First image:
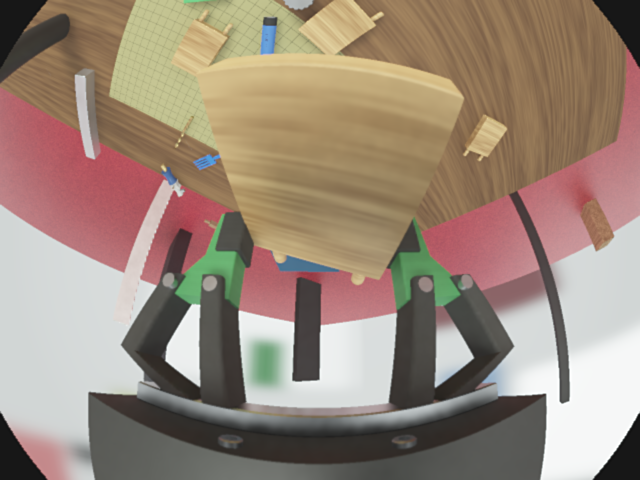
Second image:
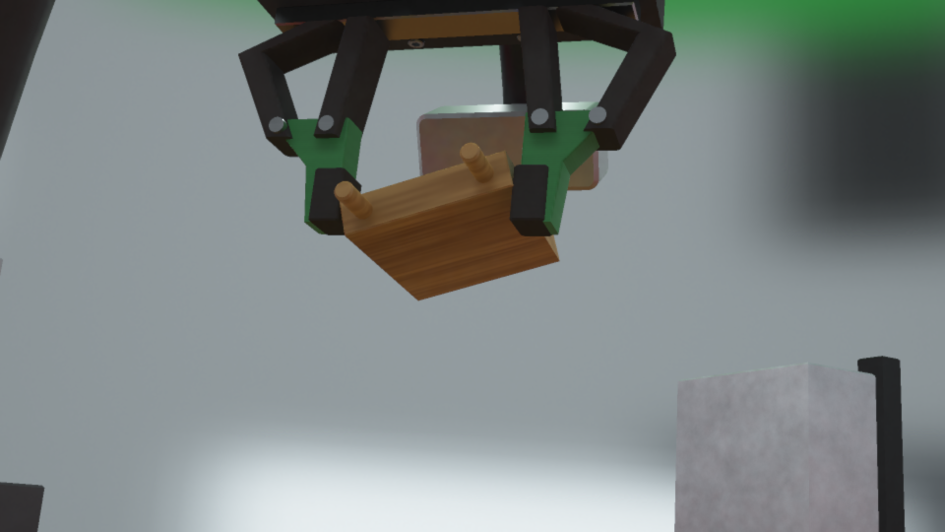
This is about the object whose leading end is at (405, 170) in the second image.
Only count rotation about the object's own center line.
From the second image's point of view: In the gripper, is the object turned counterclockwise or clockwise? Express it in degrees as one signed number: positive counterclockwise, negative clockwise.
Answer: 17.1
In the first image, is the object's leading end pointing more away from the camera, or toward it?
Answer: away
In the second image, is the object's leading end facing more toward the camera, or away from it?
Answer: toward
